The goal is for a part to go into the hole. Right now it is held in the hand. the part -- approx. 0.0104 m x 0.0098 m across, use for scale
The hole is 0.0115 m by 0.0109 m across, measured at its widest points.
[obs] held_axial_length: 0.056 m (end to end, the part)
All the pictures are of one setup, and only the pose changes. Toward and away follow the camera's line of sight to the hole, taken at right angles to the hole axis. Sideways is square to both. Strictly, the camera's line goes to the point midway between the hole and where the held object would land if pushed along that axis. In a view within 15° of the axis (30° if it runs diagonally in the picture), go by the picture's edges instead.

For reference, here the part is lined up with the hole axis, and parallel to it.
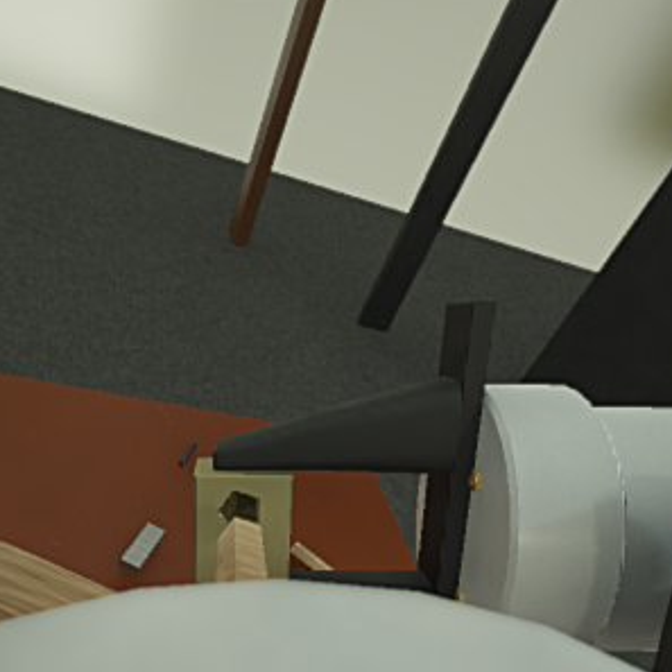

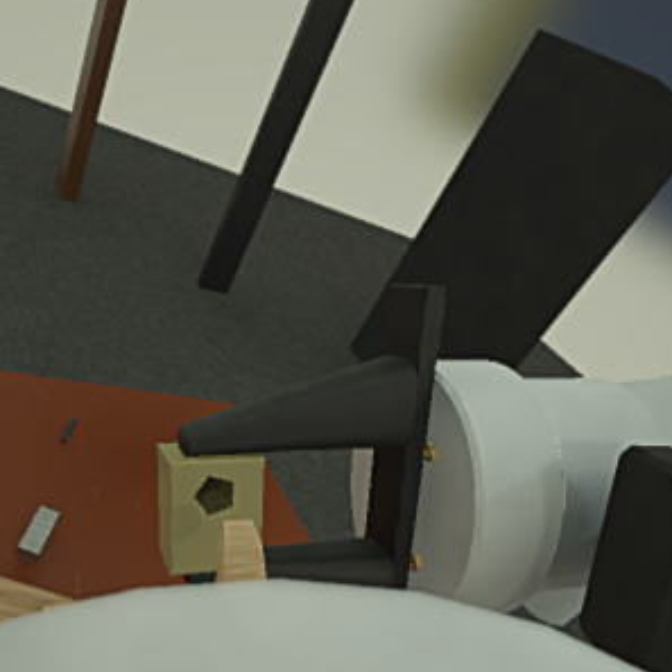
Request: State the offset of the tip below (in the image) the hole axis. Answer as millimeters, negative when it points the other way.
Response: 2.5
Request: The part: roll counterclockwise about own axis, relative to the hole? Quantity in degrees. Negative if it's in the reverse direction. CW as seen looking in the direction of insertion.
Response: 22.9
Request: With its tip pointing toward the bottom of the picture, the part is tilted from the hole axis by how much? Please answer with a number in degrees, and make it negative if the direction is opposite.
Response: 3.3
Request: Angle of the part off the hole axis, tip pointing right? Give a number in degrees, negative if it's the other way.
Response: 14.2
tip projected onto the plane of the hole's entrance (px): (217, 504)
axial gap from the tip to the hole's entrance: 23.8 mm

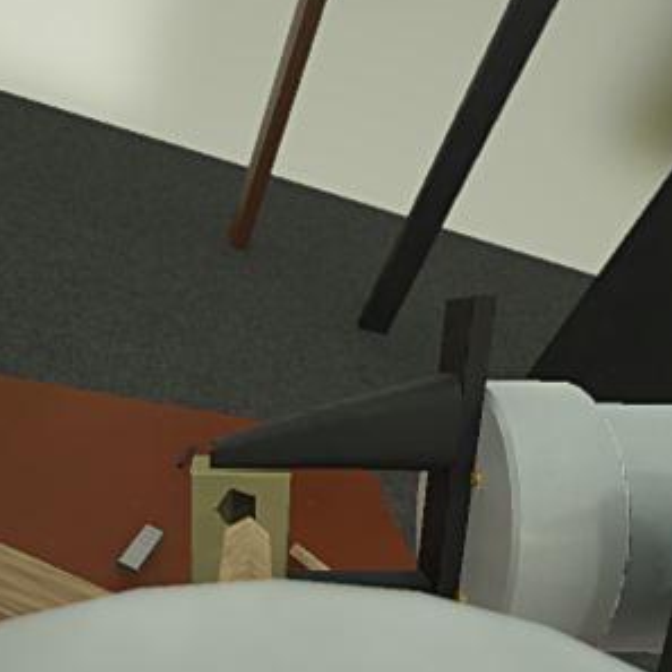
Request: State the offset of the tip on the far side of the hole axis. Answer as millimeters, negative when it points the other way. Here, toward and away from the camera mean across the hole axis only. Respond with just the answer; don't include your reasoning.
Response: 1.5
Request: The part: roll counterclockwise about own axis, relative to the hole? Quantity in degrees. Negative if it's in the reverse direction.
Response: -25.4
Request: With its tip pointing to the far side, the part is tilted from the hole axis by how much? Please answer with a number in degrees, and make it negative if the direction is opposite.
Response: -0.1
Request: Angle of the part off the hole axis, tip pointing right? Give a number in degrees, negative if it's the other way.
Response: 2.1
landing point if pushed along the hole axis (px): (245, 514)
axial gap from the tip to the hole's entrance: 18.7 mm

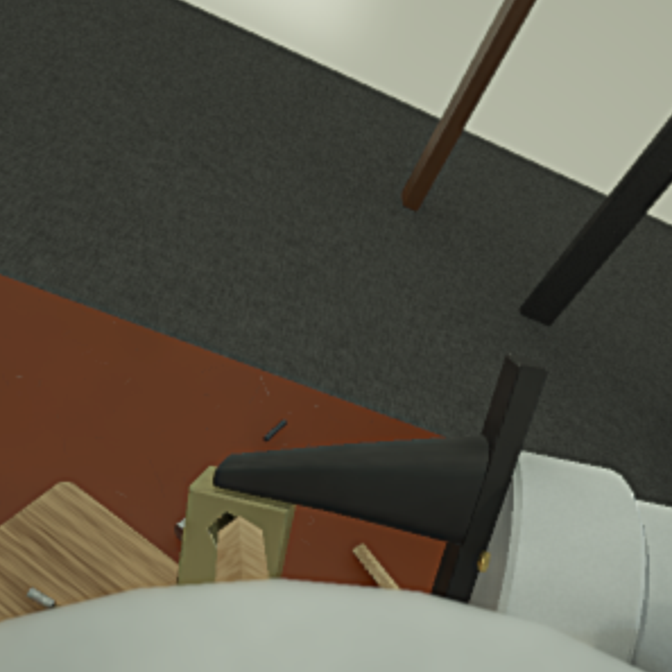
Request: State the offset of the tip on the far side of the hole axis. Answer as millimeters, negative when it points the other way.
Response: -6.3
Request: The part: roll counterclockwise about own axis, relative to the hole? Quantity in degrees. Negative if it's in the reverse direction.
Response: -5.9
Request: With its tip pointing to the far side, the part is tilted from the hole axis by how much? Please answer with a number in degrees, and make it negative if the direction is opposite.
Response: 9.2
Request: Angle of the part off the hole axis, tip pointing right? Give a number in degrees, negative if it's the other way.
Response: -10.2
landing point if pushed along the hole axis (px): (250, 520)
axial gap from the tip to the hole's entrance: 11.5 mm

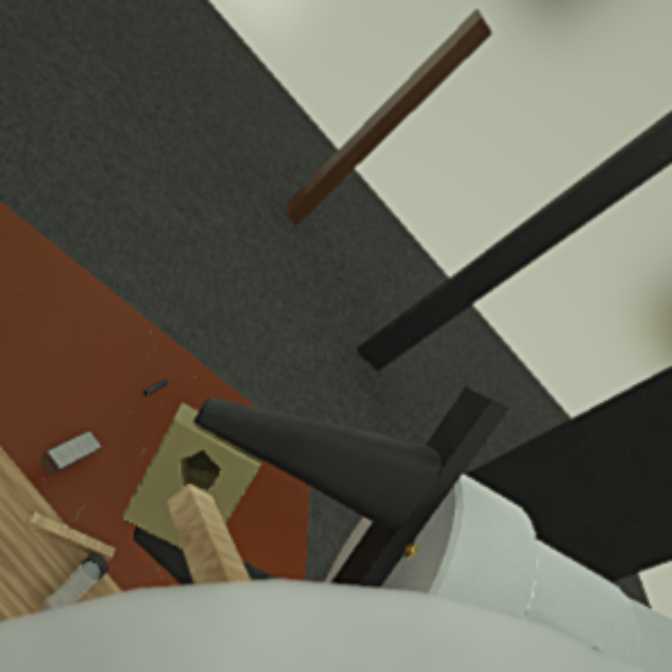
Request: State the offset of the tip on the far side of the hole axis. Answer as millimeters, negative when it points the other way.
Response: -0.4
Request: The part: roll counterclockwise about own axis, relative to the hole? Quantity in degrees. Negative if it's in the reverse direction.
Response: 12.3
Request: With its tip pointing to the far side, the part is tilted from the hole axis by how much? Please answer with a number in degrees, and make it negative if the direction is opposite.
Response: -5.1
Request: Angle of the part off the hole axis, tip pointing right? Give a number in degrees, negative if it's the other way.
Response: -17.6
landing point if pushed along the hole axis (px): (199, 470)
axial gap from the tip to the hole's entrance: 27.4 mm

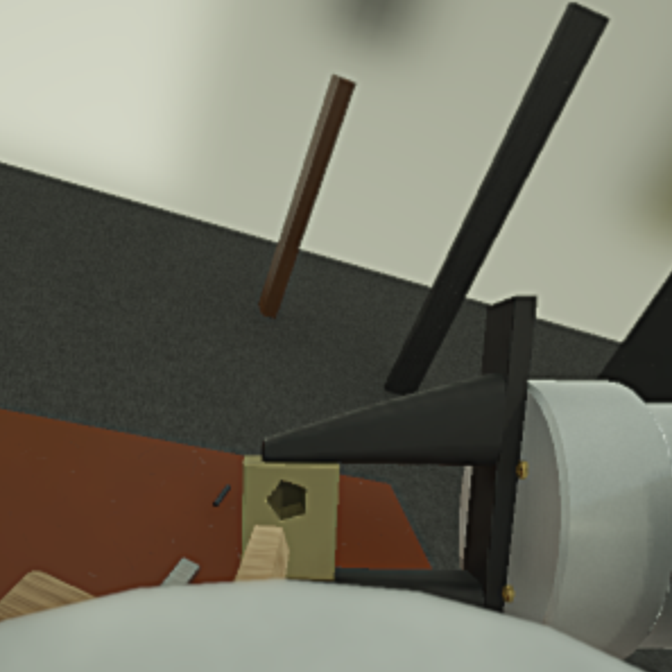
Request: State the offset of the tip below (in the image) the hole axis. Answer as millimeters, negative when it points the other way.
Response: 5.7
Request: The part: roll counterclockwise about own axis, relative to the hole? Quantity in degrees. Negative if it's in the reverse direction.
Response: 17.3
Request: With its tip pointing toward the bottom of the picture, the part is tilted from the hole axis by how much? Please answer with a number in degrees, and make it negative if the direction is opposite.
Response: -4.0
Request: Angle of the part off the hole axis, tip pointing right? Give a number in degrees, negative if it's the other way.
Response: 5.5
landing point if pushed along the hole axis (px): (266, 520)
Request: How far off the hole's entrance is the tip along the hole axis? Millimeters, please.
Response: Hard to tell when looking along the axis: probably 16 to 35 mm. A side view would help.

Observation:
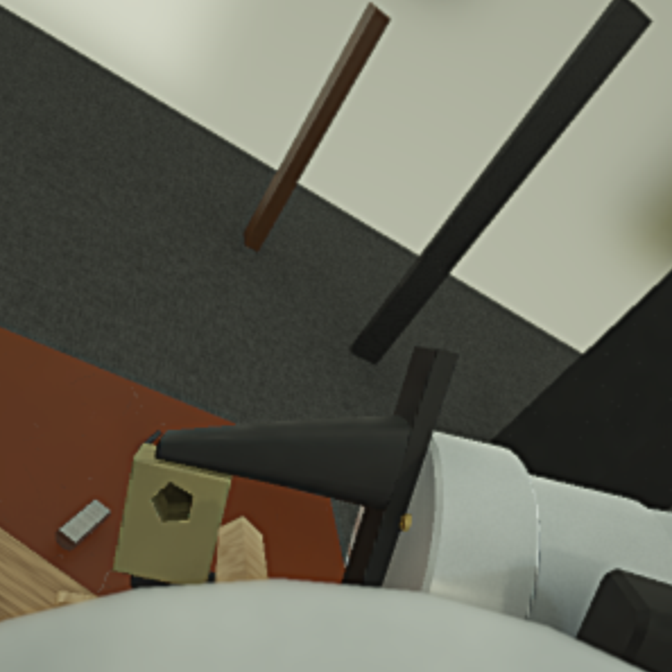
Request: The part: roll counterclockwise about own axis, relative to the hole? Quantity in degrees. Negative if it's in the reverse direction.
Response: -14.5
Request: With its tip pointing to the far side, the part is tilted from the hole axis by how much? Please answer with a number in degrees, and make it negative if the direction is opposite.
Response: 0.0
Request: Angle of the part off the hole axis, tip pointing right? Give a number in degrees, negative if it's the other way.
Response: 0.0
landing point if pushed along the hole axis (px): (238, 512)
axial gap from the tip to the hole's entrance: 20.2 mm

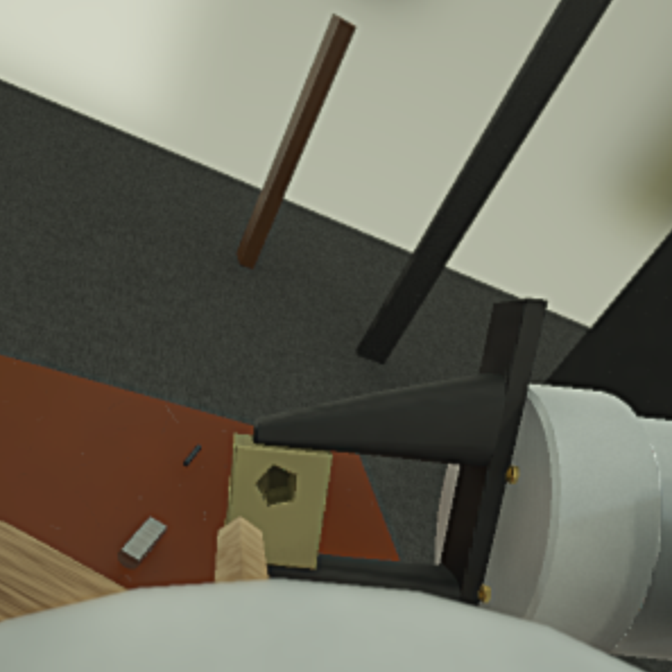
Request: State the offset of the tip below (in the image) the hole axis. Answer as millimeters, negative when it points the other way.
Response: 7.0
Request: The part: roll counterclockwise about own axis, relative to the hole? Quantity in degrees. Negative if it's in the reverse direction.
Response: -13.3
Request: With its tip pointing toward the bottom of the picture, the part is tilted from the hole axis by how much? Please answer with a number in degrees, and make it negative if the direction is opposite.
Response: -1.7
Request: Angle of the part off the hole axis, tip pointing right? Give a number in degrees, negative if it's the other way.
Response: 0.2
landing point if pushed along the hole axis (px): (238, 511)
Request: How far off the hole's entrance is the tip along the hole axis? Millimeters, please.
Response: Hard to tell when looking along the axis: probably 14 to 33 mm. A side view would help.
